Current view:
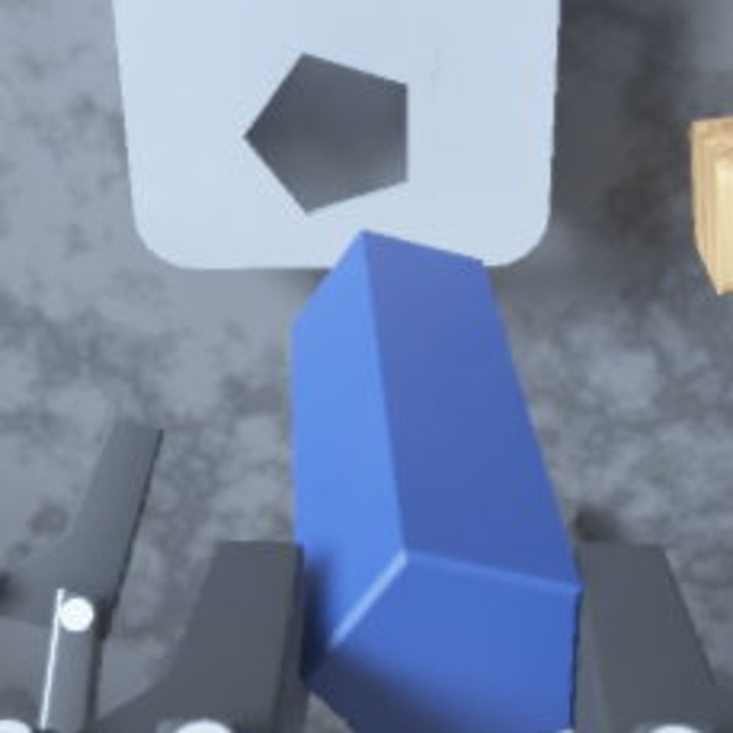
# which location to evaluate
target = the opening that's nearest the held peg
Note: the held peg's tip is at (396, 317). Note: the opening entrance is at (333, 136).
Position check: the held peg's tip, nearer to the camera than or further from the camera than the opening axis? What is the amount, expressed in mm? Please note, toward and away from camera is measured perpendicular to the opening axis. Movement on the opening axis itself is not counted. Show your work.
Leading end at (396, 317), opening at (333, 136)
Gap along the axis ≈ 41.1 mm
Pushed straight in, it lands at (394, 197)
Its miss has a component of 58.5 px further from the camera
Scale that way ≈ 5.95 px/mm
Offset = 58.5 / 5.95 = 9.8 mm
Answer: Further, 9.8 mm

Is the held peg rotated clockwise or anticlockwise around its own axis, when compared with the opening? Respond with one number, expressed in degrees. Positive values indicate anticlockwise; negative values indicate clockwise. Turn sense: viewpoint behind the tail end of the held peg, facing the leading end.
1

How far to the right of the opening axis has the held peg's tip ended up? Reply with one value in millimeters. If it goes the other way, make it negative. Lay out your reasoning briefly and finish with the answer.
Leading end at (396, 317), opening at (333, 136)
Gap along the axis ≈ 41.1 mm
Pushed straight in, it lands at (394, 197)
Its miss has a component of 62.9 px to the right
Scale that way ≈ 6.37 px/mm
Offset = 62.9 / 6.37 = 9.9 mm
Answer: 9.9

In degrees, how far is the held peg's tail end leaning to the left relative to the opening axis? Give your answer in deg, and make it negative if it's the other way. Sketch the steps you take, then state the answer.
Leading end at (396, 317)
50 mm back along its center line: (431, 535)
If it were straight, that would be at (399, 543)
The difference has a component of 31.6 px to the right
At about 9.72 px/mm, that's 31.6 / 9.72 = 3.3 mm
Its tail end leans asin(3.3 / 50) = 4° that way, so its leading end points to the left
Answer: -4

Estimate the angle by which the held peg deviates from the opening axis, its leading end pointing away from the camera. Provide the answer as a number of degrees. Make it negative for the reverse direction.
1

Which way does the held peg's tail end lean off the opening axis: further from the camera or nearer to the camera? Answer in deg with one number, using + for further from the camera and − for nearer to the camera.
-1
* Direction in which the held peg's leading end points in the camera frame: [-0.07, -0.45, 0.89]
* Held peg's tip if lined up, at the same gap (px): (323, 248)
